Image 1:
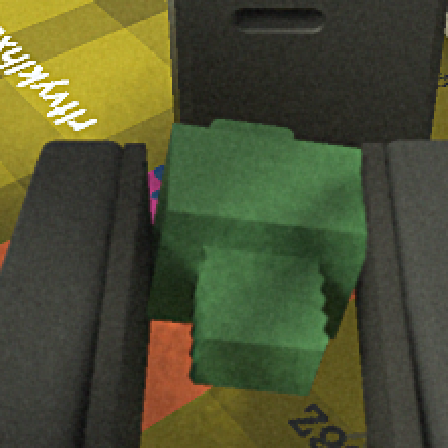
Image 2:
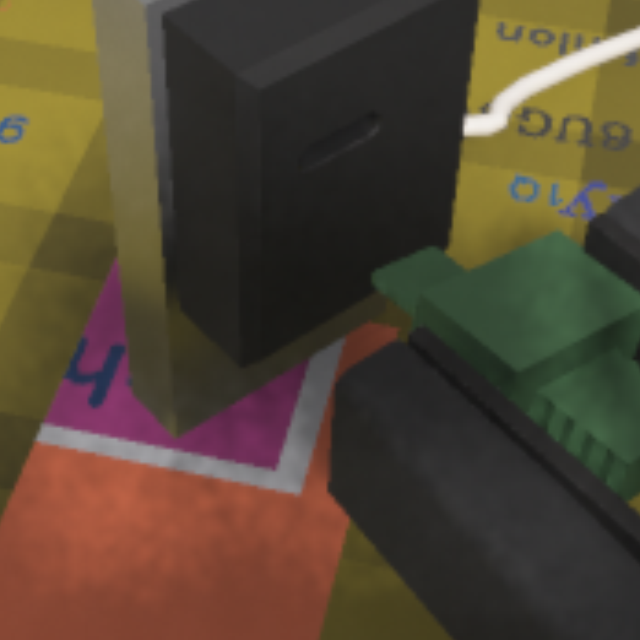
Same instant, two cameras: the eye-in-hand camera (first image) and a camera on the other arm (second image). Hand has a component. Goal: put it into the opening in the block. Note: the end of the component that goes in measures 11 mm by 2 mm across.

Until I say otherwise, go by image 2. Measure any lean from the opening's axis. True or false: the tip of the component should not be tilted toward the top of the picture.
False
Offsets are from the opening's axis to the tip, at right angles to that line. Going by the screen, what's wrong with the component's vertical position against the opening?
It's low
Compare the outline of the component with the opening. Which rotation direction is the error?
Clockwise
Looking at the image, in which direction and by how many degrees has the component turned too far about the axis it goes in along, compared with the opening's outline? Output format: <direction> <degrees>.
clockwise 11.1
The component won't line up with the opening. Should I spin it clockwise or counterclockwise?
Spin it 11.1° counterclockwise.
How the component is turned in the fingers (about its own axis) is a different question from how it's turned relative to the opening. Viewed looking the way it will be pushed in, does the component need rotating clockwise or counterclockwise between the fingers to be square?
counterclockwise
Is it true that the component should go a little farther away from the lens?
No
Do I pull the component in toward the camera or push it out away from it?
Pull it in toward the camera, 2.8 mm.
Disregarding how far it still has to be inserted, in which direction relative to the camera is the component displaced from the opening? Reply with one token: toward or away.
away
